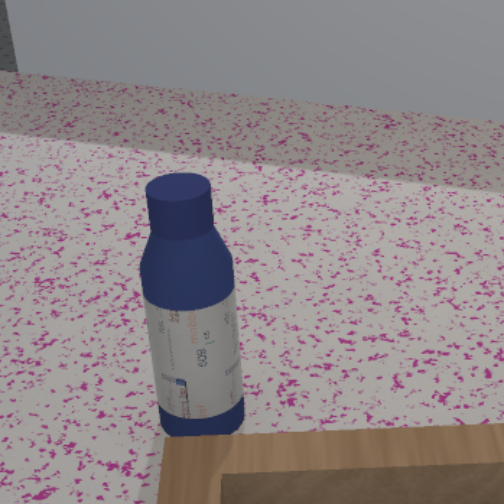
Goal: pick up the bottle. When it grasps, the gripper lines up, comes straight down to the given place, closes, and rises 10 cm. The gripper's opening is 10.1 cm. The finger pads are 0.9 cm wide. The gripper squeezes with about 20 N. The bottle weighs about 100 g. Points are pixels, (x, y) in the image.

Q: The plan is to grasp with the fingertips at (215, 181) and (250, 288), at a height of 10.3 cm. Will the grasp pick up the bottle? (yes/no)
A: no
